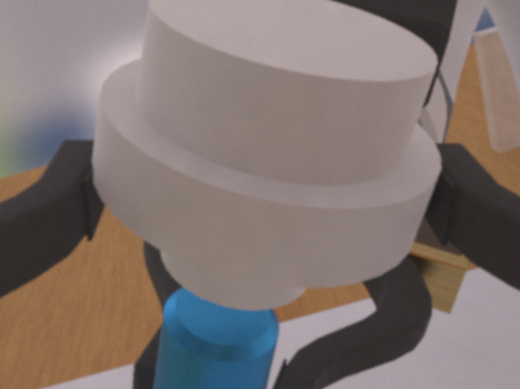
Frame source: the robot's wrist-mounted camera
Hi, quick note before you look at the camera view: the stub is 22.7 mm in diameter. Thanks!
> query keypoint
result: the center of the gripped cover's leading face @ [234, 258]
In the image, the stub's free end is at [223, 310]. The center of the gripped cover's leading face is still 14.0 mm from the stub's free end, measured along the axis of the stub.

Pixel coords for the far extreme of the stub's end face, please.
[228, 280]
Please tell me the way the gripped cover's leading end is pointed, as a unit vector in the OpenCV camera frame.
[-0.17, 0.89, 0.42]
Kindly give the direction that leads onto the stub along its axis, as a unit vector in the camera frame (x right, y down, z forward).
[-0.13, 0.91, 0.40]
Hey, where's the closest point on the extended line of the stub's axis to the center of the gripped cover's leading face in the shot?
[233, 250]
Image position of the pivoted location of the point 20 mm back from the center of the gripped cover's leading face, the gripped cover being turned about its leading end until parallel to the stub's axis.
[252, 161]
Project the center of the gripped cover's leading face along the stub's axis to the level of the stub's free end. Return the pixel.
[224, 318]
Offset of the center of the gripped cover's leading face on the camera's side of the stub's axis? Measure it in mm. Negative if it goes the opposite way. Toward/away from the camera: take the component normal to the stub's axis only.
2.4
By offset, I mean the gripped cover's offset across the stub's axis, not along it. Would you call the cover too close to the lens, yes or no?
Yes
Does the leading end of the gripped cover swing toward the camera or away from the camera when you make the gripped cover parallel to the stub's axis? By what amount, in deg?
0.7° toward
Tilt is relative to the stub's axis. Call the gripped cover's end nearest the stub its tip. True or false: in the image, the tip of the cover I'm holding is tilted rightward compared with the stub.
False
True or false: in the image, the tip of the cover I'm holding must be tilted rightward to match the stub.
True
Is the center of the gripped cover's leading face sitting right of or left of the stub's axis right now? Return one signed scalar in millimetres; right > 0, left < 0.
0.4
